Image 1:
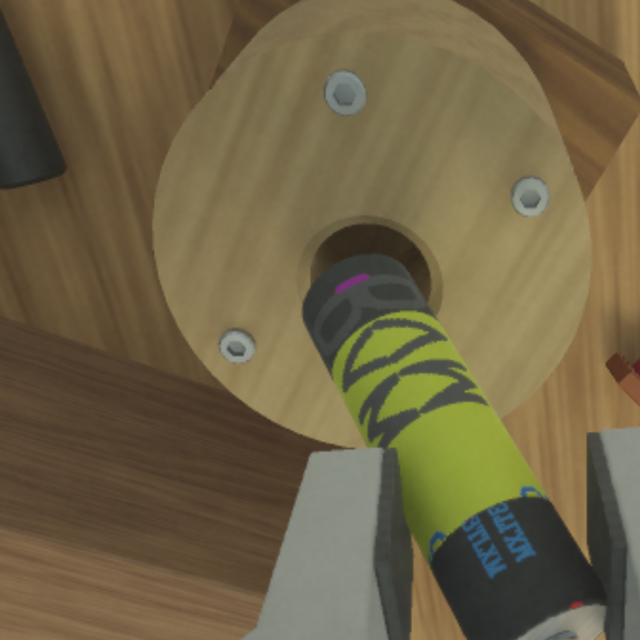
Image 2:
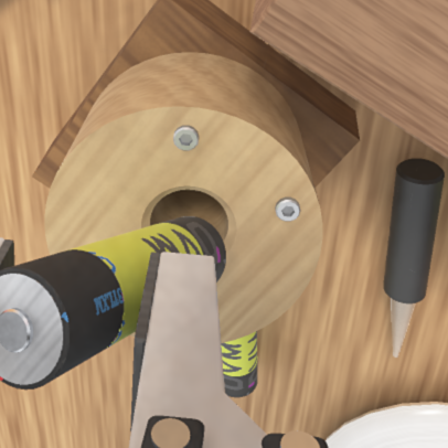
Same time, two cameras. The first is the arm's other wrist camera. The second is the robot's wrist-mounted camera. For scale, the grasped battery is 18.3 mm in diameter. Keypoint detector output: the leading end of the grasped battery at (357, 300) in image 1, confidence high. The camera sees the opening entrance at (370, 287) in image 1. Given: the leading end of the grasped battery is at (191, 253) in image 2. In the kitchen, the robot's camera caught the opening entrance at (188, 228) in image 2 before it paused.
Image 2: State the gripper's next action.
Tilt the grasped battery's back end 23 degrees to the right and 21 degrees further from the camera, pivoting on its leading end. Move the grasped battery 1.3 mm to the left and 1.7 mm nearer to the camera. Then guide it straight in.
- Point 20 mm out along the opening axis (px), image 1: (361, 344)
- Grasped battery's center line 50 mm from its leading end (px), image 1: (498, 549)
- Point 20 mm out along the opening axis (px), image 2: (183, 275)
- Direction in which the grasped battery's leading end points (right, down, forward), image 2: [0.41, 0.01, 0.91]
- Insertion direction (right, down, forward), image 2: [0.06, -0.38, 0.92]
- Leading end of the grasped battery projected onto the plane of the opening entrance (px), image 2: (193, 234)
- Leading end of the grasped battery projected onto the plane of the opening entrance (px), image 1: (361, 278)
